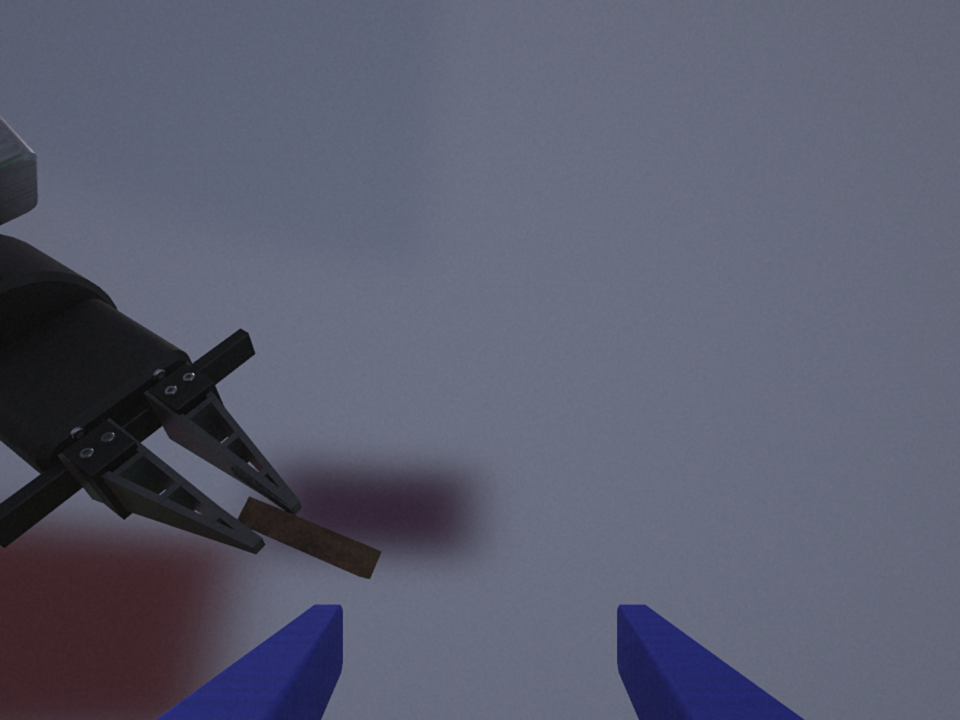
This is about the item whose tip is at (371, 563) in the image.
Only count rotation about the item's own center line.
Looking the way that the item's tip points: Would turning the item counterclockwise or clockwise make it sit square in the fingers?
Counterclockwise
